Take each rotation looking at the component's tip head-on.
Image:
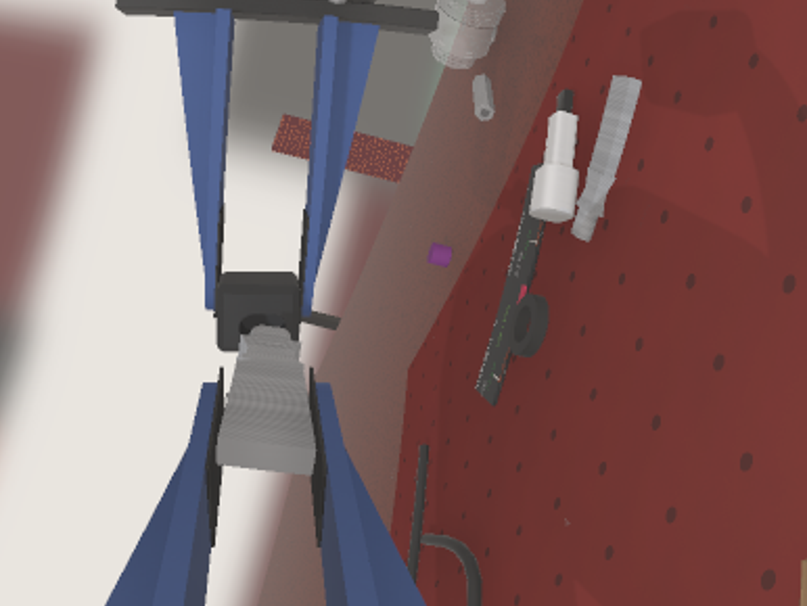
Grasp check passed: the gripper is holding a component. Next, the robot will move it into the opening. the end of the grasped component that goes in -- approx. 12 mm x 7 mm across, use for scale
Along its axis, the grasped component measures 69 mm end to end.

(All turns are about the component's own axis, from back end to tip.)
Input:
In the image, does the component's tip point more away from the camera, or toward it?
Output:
away
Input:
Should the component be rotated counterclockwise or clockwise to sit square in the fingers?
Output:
clockwise
